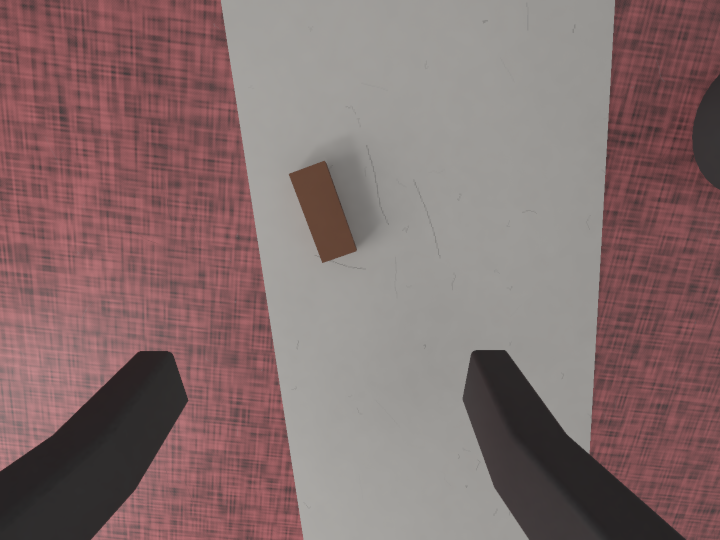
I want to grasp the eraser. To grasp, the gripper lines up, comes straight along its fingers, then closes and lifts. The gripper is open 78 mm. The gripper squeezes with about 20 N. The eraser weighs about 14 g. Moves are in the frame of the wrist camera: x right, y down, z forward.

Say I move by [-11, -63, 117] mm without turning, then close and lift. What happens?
It's held firmly, and lifts cleanly.

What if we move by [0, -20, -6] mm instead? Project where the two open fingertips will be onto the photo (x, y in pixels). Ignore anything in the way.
[169, 305] and [473, 304]

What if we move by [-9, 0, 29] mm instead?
[200, 351] and [416, 351]

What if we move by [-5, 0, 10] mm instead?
[183, 367] and [439, 366]

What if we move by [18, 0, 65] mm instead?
[294, 332] and [459, 331]
